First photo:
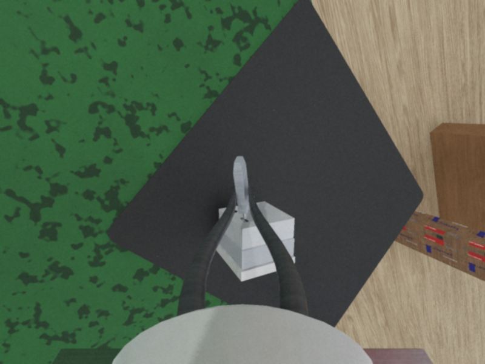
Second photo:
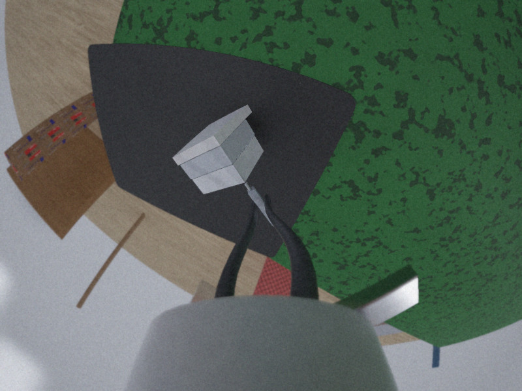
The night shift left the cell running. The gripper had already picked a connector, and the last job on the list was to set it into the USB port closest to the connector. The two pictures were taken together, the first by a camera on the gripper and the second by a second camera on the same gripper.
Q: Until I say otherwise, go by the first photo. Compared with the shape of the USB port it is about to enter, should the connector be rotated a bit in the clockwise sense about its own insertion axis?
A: No
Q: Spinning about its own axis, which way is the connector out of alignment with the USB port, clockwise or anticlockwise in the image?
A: It's out clockwise.
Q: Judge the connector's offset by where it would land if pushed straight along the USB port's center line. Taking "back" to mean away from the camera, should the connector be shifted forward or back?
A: back
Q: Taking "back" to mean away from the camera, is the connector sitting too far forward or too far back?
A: too far forward
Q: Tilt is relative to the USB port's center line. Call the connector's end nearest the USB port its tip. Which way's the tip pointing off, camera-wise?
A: Away from the camera.
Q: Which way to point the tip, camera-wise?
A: Toward the camera.
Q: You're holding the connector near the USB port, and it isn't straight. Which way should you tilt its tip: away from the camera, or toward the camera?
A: toward
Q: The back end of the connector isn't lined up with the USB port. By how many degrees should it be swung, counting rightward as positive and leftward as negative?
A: +6°
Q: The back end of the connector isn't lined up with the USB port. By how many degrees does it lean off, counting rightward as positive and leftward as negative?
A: -6°
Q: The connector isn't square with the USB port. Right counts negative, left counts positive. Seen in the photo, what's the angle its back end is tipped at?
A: 6°
